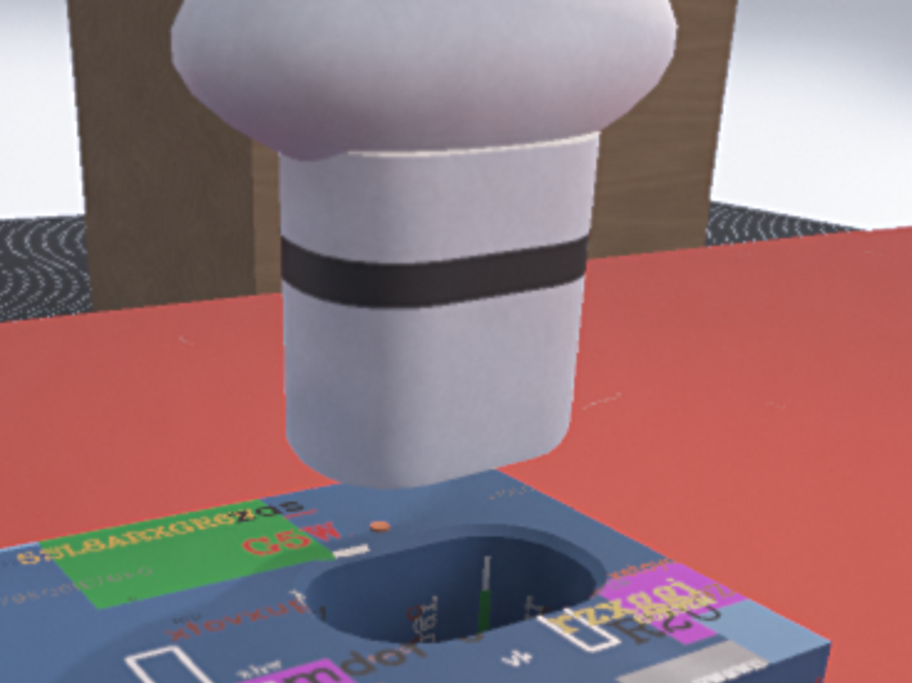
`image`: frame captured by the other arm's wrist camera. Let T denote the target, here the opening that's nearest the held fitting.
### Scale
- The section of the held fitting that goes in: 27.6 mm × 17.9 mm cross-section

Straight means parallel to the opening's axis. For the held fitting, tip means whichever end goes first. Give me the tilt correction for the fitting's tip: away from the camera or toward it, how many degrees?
Toward the camera, 4°
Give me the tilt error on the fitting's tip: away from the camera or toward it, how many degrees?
Away from the camera, 4°
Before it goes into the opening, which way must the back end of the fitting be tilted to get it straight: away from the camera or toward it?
The back end must be tilted 4° away from the camera.
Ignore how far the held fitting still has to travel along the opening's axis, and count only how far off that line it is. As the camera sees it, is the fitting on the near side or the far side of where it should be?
the far side
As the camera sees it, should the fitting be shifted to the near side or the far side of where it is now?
the near side
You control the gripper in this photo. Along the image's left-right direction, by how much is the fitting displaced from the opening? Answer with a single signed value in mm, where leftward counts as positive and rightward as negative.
+3 mm
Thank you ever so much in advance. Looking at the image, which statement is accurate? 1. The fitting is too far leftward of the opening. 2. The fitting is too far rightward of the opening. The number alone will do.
1
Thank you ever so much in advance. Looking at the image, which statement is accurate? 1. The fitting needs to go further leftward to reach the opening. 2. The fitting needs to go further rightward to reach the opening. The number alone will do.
2
